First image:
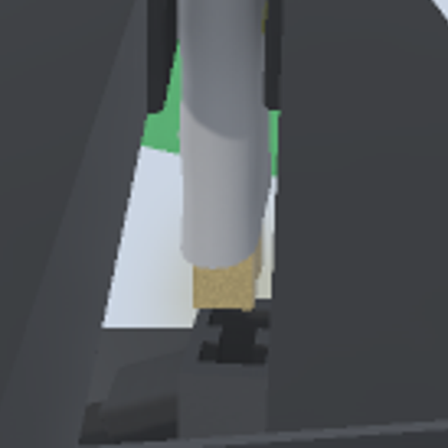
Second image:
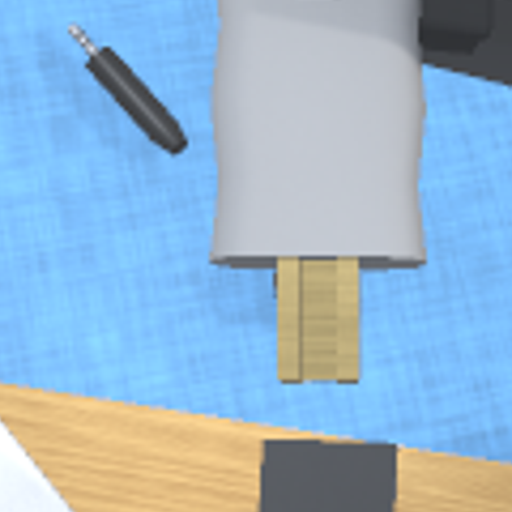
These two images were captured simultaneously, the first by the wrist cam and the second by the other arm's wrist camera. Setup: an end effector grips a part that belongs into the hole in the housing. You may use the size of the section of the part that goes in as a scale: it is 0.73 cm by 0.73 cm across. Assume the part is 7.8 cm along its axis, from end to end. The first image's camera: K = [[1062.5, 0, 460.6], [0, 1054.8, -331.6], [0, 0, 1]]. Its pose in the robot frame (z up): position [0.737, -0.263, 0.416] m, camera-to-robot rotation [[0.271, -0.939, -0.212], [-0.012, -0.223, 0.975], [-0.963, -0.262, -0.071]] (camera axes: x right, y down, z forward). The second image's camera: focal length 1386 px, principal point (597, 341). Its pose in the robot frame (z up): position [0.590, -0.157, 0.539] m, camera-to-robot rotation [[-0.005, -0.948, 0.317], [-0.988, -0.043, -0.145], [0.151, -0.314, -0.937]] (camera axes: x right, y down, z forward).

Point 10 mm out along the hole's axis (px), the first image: (239, 268)
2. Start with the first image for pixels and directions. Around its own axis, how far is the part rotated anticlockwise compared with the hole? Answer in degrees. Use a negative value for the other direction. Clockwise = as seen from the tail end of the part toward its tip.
+2
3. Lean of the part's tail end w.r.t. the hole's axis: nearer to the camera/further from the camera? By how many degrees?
3° further
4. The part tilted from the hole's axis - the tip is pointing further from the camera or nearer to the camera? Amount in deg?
3° nearer
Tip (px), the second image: (319, 381)
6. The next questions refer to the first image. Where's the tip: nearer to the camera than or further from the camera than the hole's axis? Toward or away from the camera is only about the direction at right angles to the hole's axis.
Further
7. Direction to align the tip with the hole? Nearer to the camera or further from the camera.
Nearer
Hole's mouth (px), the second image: (333, 443)
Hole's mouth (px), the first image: (238, 335)
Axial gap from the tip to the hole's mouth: 6 mm
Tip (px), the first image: (228, 287)
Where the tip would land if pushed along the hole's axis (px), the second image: (316, 442)
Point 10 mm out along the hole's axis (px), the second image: (338, 337)
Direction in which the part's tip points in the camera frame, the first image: [-0.03, 0.98, 0.18]
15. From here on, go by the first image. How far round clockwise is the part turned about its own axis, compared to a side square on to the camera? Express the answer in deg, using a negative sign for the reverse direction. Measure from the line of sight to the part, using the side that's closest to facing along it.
+11
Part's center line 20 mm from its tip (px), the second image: (319, 168)
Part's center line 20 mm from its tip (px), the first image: (228, 145)
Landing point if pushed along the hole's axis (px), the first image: (228, 324)
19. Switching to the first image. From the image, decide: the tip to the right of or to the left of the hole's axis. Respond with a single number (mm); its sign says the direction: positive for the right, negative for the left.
-1
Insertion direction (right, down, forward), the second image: [-0.03, 0.99, -0.12]
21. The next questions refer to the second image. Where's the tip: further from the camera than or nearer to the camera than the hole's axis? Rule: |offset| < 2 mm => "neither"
neither
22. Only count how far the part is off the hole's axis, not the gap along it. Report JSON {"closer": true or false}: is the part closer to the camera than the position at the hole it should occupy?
{"closer": true}
